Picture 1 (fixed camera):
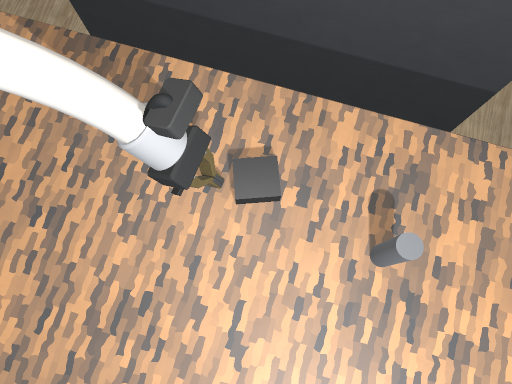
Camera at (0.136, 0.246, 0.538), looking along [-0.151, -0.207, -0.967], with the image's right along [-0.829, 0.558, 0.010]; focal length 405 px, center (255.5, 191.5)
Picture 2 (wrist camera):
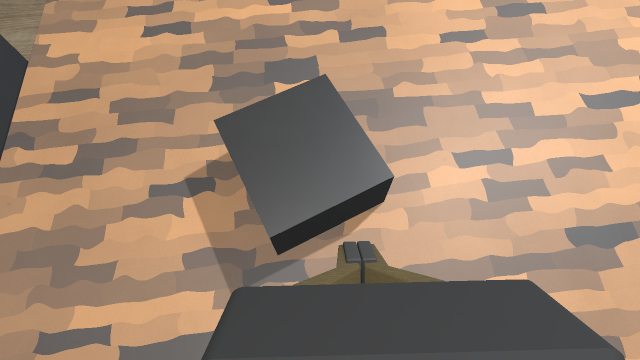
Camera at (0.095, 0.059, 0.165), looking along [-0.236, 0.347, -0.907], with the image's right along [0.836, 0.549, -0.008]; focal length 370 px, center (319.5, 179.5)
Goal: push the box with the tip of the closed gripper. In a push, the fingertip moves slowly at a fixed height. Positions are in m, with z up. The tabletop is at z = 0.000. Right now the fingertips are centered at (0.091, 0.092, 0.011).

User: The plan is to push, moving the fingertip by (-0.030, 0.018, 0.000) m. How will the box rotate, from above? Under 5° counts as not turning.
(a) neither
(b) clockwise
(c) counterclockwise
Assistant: a

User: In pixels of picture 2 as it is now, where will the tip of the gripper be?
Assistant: (319, 199)

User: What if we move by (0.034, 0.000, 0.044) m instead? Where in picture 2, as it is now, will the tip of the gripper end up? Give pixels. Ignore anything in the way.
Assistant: (470, 306)
